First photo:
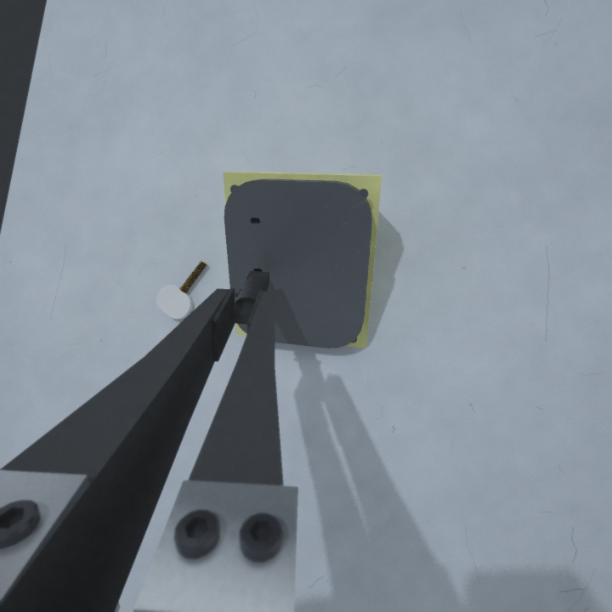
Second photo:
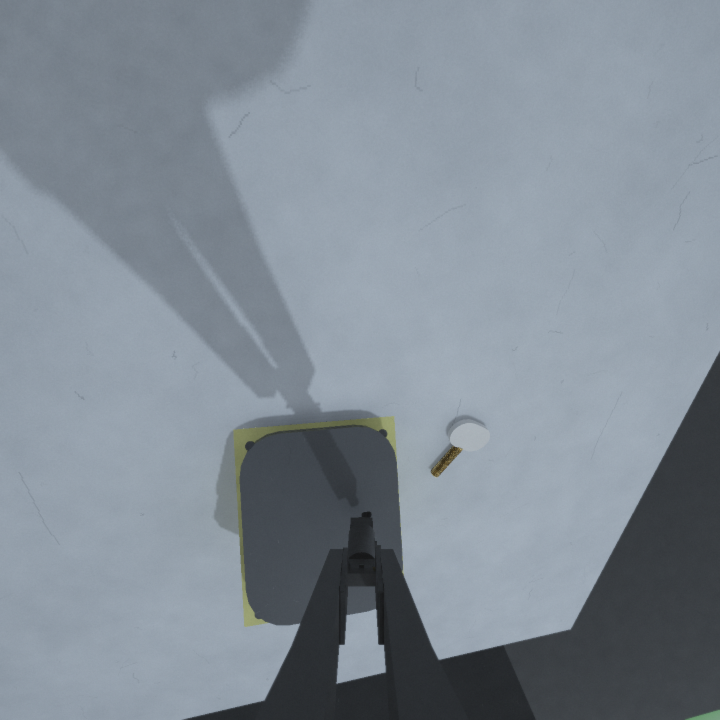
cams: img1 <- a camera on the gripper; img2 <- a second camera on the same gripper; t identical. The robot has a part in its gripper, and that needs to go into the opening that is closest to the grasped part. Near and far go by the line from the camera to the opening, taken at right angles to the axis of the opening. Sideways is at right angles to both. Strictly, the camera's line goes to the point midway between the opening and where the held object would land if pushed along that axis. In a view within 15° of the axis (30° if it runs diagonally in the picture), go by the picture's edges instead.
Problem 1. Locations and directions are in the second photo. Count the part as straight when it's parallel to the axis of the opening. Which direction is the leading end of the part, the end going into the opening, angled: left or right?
right
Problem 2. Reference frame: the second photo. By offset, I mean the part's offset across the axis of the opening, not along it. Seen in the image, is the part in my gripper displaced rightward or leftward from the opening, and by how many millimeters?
Leftward, 3.3 mm
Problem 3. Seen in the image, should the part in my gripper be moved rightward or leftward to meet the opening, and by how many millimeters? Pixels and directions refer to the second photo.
Rightward, 3.3 mm
